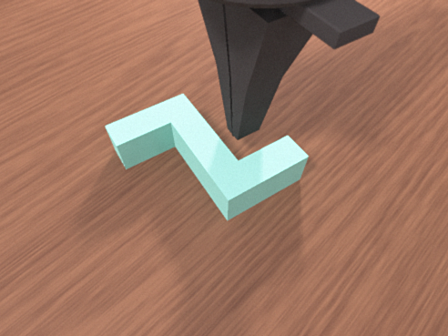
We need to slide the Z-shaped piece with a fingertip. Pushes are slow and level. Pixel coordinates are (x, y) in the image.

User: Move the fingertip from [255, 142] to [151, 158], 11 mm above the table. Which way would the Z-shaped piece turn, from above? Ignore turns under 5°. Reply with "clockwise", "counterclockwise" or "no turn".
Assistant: no turn
